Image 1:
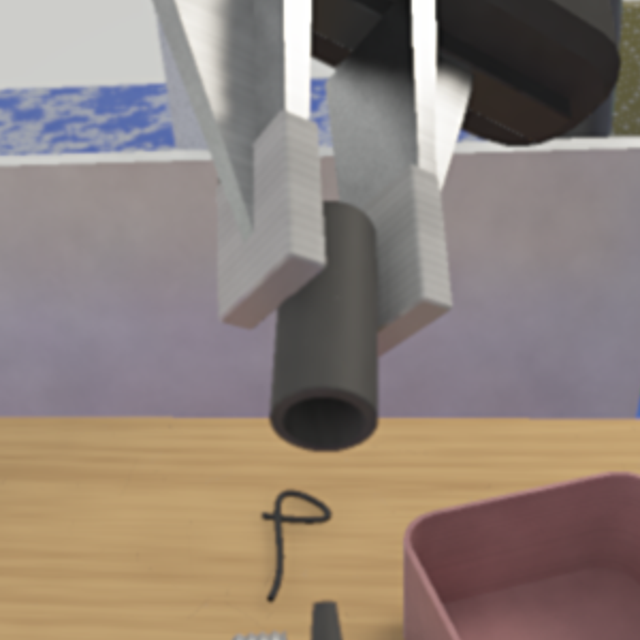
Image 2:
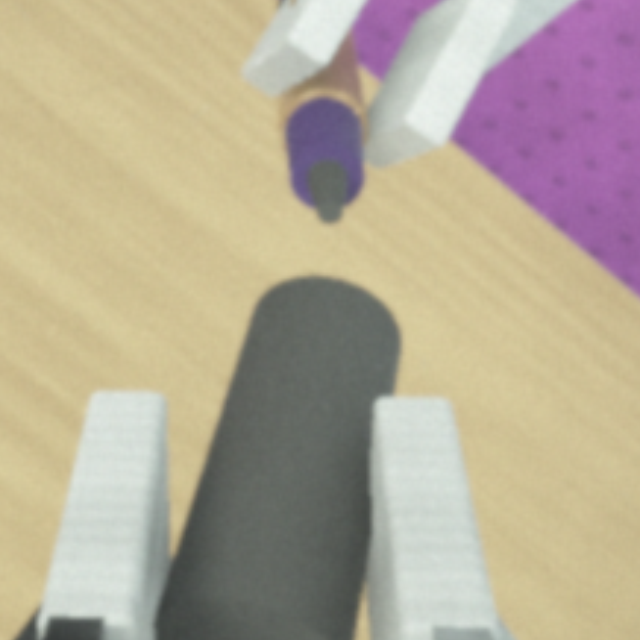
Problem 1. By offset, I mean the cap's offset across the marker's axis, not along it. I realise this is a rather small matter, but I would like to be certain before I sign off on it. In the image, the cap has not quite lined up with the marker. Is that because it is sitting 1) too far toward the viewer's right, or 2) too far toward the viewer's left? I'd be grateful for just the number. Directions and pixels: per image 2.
2

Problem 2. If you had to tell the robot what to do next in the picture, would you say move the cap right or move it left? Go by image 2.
I'd say move it right.

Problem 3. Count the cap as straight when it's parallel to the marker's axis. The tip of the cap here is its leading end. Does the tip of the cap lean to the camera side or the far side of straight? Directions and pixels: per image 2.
It leans to the camera side, by 8°.

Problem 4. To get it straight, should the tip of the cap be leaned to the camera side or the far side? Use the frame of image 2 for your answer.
Lean it 8° to the far side.

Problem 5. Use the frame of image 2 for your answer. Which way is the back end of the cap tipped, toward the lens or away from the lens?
Away from the lens

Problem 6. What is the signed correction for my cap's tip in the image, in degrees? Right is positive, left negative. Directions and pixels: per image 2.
-12°
